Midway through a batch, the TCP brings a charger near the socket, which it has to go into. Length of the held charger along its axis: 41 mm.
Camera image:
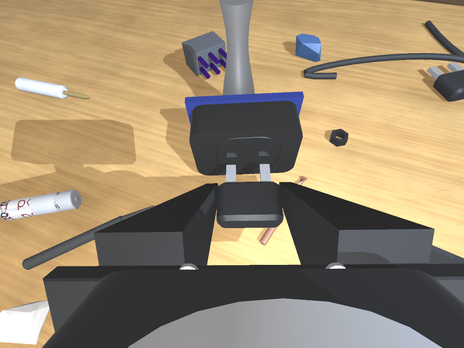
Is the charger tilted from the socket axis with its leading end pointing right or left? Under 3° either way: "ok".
ok

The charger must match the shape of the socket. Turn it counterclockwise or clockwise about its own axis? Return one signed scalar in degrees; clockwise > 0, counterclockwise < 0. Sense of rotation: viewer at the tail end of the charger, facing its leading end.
0
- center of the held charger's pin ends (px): [247, 165]
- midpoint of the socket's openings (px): [248, 154]
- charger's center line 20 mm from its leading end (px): [248, 191]
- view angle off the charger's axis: 54°
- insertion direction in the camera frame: [-0.02, -0.85, 0.53]
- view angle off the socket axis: 54°
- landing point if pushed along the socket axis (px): [247, 155]
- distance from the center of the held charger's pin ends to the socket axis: 1.2 mm
